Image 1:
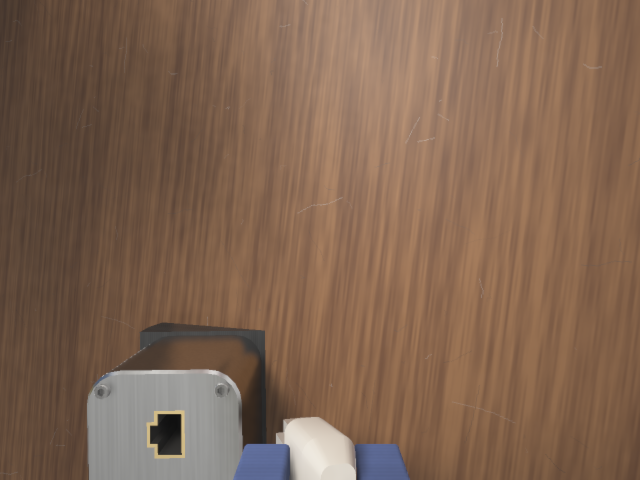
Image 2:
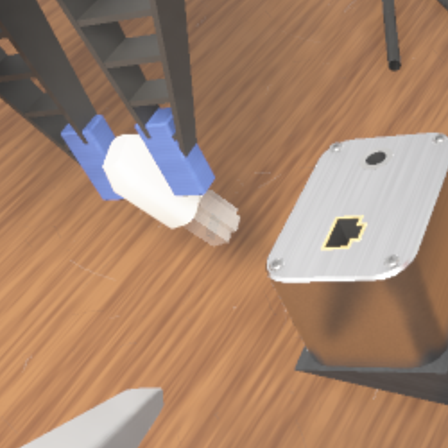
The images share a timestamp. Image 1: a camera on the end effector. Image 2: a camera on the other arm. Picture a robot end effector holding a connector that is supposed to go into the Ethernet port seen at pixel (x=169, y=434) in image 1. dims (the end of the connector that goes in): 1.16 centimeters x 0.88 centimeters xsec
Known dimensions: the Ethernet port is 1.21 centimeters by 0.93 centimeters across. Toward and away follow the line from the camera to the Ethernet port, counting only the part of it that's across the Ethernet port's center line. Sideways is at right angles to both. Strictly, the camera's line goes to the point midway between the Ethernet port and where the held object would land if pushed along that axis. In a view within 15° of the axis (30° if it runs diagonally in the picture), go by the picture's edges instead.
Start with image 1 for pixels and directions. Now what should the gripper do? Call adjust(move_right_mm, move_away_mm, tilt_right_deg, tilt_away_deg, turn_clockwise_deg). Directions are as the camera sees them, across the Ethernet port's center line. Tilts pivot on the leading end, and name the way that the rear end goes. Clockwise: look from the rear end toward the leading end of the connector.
adjust(-34.1, 14.9, -8, 21, -1)
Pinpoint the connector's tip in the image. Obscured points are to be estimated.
(294, 440)
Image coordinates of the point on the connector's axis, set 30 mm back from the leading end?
(322, 475)
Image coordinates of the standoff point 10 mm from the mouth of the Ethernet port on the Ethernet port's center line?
(154, 455)
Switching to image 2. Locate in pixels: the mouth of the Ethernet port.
(342, 232)
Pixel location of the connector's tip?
(225, 228)
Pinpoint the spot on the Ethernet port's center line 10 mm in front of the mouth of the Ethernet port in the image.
(330, 205)
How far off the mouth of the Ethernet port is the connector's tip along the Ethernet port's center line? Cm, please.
0.4 cm
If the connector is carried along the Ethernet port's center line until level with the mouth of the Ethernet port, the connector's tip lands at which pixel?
(230, 236)
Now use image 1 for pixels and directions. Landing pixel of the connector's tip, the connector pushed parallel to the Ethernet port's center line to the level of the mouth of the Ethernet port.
(295, 433)
